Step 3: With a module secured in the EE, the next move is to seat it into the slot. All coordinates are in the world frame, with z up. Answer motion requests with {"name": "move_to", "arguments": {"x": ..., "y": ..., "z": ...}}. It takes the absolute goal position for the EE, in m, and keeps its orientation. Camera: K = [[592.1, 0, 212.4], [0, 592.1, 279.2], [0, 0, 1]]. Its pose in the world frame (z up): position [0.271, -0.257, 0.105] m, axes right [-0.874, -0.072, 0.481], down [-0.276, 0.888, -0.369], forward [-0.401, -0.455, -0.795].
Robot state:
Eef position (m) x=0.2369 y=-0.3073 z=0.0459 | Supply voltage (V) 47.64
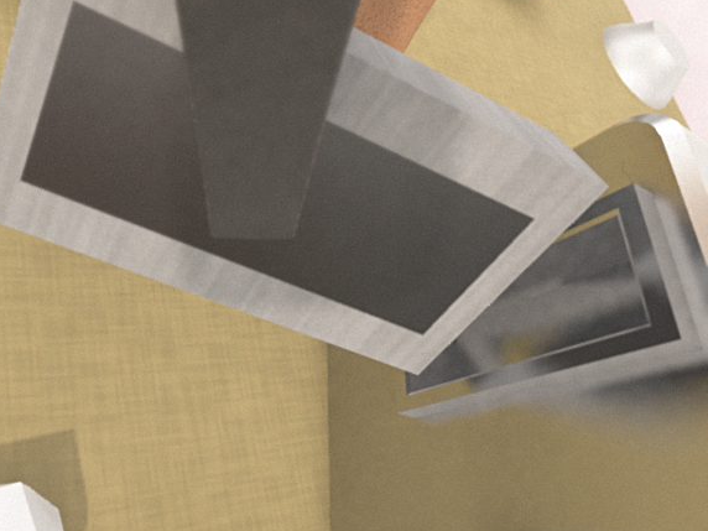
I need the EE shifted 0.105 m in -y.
{"name": "move_to", "arguments": {"x": 0.2369, "y": -0.4123, "z": 0.0459}}
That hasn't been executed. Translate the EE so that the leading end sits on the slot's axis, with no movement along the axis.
{"name": "move_to", "arguments": {"x": 0.2369, "y": -0.3012, "z": 0.0427}}
